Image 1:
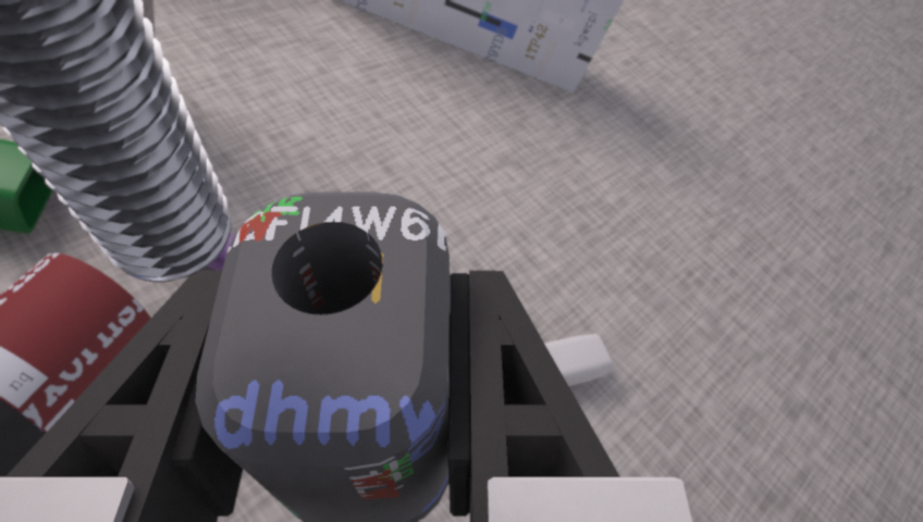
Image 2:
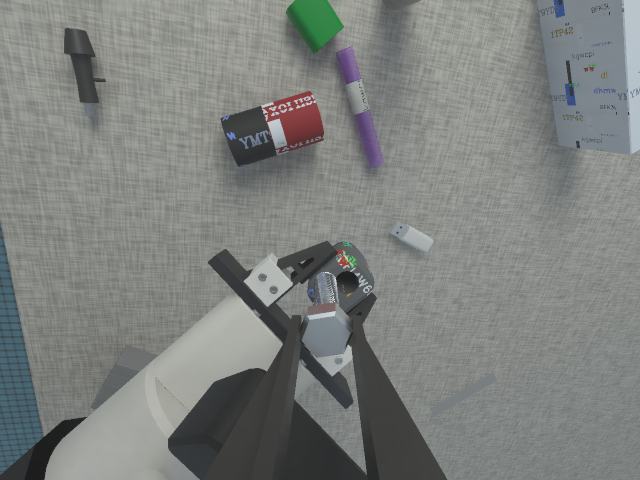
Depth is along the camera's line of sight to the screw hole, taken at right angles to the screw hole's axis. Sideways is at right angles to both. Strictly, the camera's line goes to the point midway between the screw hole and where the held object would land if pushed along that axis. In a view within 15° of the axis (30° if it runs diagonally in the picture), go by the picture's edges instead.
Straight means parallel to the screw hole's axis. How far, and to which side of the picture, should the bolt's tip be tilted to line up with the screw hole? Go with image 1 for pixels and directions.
2.2° to the right

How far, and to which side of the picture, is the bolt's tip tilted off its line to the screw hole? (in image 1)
2.2° to the left

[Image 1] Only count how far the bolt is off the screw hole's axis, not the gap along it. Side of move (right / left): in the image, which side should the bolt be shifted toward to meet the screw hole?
Right

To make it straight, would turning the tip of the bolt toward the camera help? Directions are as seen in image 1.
Yes

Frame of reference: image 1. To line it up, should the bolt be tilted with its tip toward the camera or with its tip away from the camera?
Tilt it 5.1° with its tip toward the camera.
